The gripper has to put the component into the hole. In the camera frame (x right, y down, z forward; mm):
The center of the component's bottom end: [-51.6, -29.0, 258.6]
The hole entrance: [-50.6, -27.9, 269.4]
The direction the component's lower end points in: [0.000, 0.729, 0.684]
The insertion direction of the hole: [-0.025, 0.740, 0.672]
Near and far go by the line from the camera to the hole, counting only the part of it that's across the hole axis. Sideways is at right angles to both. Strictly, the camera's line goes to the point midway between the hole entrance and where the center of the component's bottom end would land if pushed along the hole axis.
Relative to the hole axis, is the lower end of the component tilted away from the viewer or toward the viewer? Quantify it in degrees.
1° away
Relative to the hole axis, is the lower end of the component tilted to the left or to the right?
right
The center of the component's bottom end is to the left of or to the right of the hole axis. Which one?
left
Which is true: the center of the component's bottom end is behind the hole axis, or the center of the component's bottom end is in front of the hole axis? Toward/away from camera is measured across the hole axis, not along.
in front
